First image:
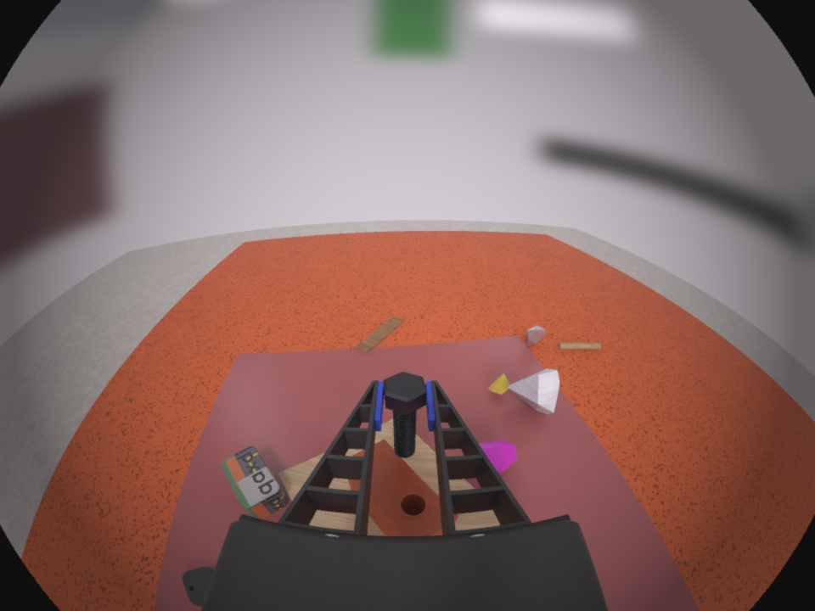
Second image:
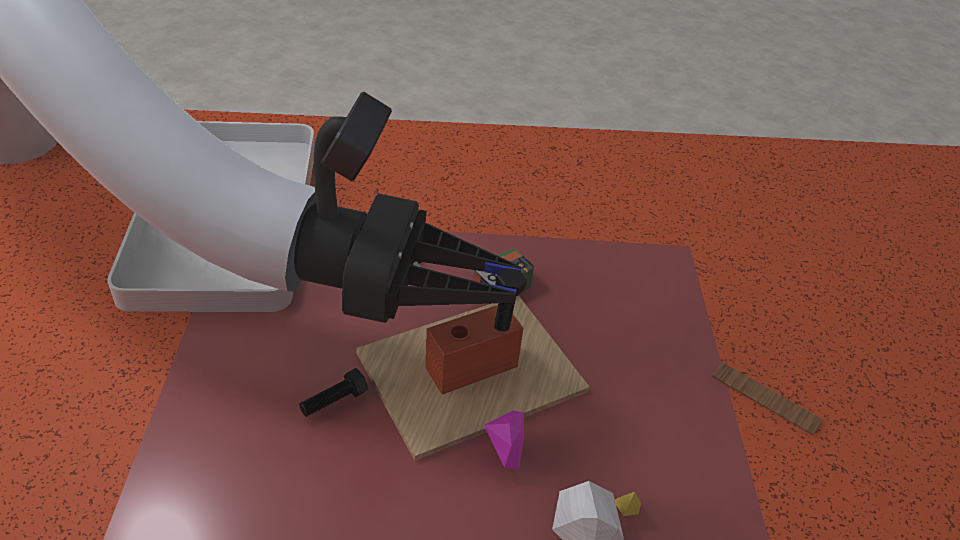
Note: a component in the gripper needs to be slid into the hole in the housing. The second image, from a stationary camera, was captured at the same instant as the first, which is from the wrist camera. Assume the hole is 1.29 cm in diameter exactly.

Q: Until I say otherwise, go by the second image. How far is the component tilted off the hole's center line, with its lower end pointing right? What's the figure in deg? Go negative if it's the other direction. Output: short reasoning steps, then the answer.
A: Lower end at (501, 326)
50 mm back along its center line: (512, 276)
If it were straight, that would be at (508, 277)
The difference has a component of 4.2 px right
At about 1.43 px/mm, that's 4.2 / 1.43 = 2.9 mm
Its back end leans asin(2.9 / 50) = 3° that way, so its lower end points left
Final answer: -3
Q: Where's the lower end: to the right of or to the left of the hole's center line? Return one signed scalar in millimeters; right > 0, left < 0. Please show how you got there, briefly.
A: Lower end at (501, 326), hole at (459, 331)
Gap along the axis ≈ 8.6 mm
Pushed straight in, it lands at (500, 334)
Its miss has a component of 41.4 px right
Scale that way ≈ 1.34 px/mm
Offset = 41.4 / 1.34 = 30.9 mm
Final answer: +30.9
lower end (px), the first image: (404, 450)
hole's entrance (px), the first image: (413, 504)
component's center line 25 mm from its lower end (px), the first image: (404, 421)
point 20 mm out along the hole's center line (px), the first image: (415, 489)
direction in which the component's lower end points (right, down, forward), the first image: [0.00, 0.91, 0.41]
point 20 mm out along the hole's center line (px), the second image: (460, 313)
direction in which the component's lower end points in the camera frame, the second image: [-0.13, 0.74, 0.66]
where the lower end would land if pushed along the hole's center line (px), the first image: (404, 458)
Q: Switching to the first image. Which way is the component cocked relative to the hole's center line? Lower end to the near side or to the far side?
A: near side
